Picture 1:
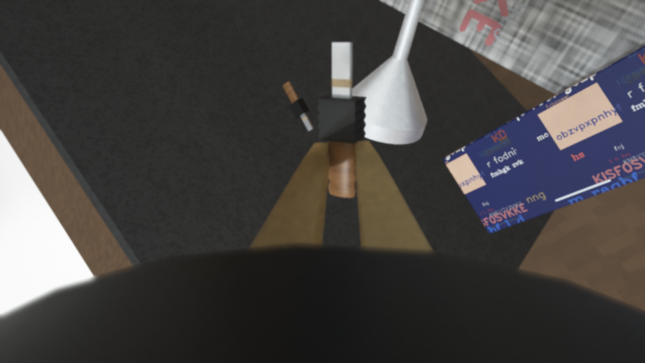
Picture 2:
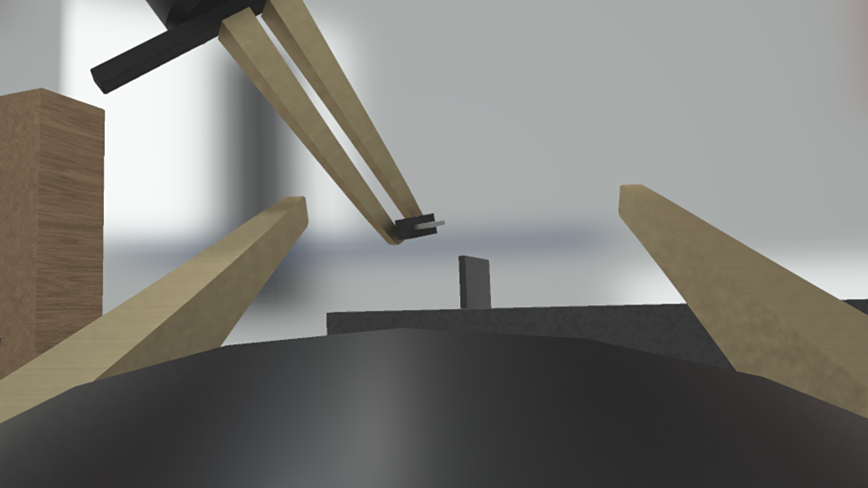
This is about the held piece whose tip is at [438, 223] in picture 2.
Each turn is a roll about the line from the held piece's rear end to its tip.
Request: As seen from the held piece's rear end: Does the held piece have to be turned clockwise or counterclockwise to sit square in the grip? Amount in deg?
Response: Clockwise, 25°
